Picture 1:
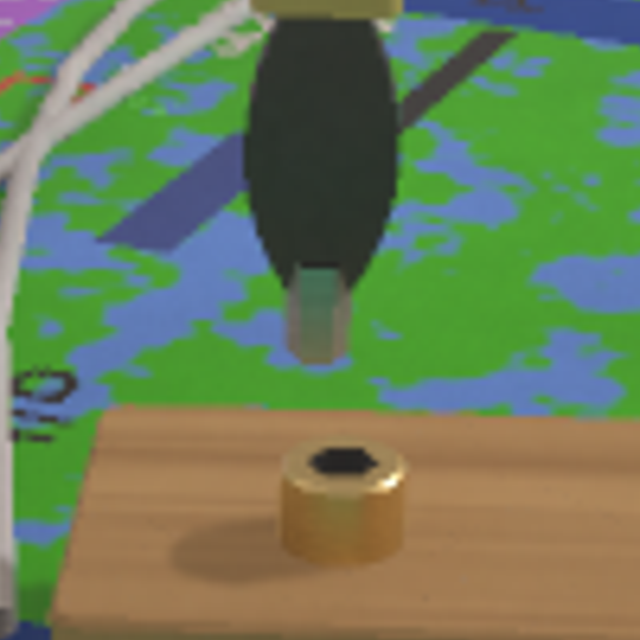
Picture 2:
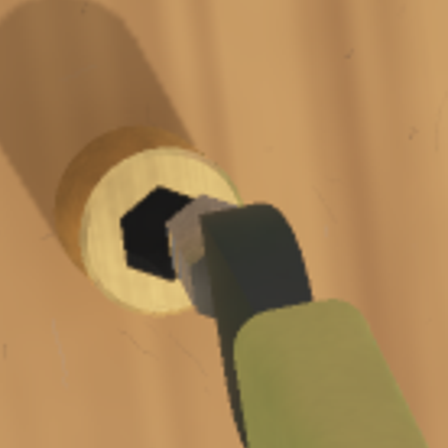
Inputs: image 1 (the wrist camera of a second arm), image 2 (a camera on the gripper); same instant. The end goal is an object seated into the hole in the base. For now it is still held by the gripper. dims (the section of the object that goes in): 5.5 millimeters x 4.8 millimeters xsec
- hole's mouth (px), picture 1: (343, 462)
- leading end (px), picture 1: (316, 350)
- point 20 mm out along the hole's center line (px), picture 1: (345, 247)
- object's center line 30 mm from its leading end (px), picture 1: (325, 29)
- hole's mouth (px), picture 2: (165, 234)
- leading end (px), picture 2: (208, 236)
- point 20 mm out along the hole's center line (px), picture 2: (257, 314)
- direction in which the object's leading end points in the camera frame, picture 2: [-0.15, -0.35, 0.92]
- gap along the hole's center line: 10.5 mm
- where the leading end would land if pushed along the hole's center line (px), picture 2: (161, 197)
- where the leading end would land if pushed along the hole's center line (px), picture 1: (315, 460)
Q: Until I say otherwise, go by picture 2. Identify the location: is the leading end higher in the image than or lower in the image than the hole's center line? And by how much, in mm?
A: higher, 2.4 mm
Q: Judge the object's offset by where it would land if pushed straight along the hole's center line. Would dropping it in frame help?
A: Yes
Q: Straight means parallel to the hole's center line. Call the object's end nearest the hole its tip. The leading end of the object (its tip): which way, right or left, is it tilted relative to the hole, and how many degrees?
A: Right, 6.8°
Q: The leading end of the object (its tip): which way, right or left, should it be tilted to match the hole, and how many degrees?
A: Left, 6.8°
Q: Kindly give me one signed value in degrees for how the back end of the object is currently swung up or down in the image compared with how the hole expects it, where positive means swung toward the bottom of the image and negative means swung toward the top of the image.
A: +2.4°
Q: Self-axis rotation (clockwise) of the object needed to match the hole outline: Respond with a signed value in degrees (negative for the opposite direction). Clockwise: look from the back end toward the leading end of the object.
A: 1.3
